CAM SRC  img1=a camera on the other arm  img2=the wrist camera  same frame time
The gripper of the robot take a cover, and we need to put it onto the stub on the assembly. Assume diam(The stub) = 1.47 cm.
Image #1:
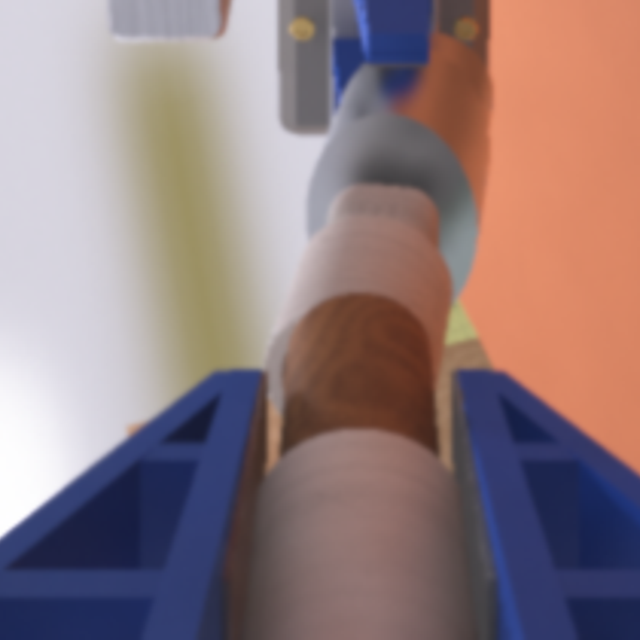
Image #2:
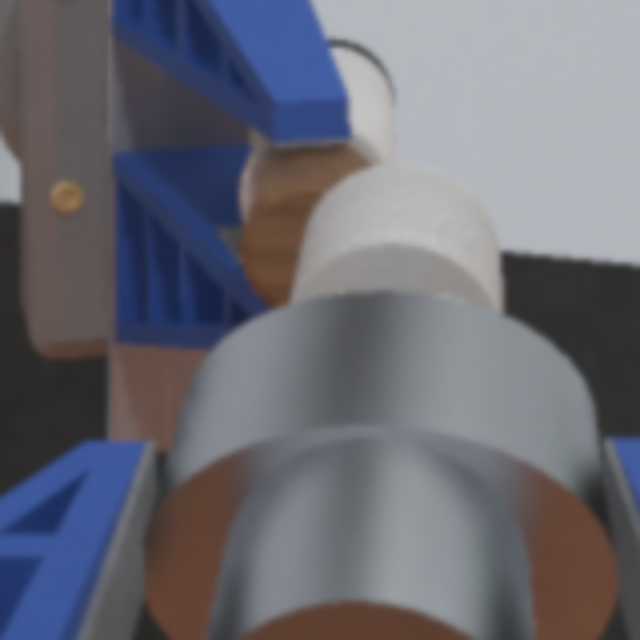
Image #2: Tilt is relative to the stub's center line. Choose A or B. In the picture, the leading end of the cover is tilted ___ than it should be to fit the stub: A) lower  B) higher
B
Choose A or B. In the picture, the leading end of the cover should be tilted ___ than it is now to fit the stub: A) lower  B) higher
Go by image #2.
A
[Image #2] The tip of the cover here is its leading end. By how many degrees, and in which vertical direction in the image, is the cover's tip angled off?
10° up
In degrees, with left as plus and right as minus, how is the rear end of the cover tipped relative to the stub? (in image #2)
+3°
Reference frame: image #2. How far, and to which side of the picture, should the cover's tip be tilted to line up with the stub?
3° to the left
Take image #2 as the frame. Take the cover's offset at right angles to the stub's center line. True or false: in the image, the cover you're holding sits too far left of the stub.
False
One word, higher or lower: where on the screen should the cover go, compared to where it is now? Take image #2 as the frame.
lower
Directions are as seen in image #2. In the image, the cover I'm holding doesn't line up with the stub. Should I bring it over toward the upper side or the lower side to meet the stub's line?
lower
